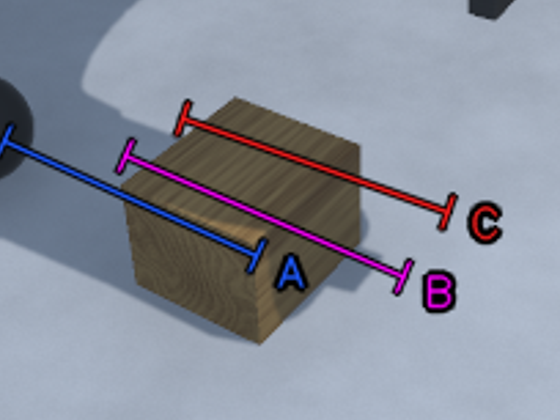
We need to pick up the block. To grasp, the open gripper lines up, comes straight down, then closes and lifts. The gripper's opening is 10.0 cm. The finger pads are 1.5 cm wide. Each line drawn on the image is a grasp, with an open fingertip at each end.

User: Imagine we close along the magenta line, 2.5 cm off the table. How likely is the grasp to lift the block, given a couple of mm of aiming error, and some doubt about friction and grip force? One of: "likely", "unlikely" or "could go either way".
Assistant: likely
